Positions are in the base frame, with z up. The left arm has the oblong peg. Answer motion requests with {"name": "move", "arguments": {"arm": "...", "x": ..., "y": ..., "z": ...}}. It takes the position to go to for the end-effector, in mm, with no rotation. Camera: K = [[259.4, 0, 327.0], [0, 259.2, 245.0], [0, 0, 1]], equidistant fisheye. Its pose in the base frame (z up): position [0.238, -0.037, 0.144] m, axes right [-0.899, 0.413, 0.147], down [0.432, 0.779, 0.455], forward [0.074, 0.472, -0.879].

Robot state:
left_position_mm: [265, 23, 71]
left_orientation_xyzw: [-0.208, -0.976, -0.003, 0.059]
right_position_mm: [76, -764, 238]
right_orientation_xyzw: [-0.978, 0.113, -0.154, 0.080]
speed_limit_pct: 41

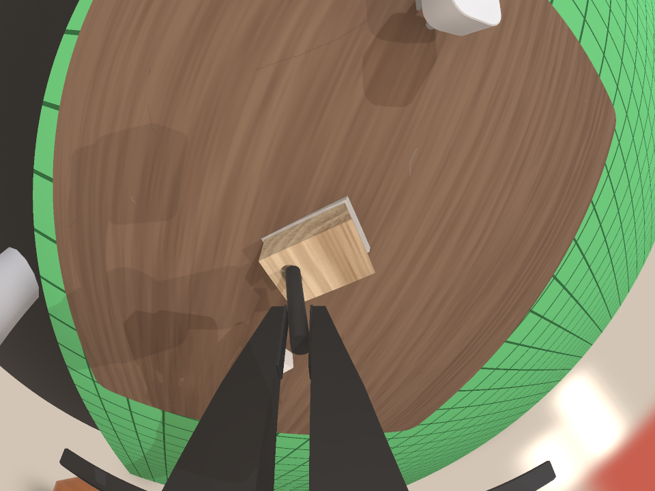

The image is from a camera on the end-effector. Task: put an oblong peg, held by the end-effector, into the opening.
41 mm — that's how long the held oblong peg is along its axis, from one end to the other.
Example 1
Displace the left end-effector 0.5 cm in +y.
{"name": "move", "arguments": {"arm": "left", "x": 265, "y": 28, "z": 71}}

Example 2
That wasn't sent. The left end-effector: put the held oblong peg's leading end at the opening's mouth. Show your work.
Now at [265, 23, 71]
Move by [1, 0, -1]
x: 265 + 1 = 266
y: 23 + 0 = 23
z: 71 - 1 = 70
Final answer: {"name": "move", "arguments": {"arm": "left", "x": 266, "y": 23, "z": 70}}

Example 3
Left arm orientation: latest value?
[-0.208, -0.976, -0.003, 0.059]
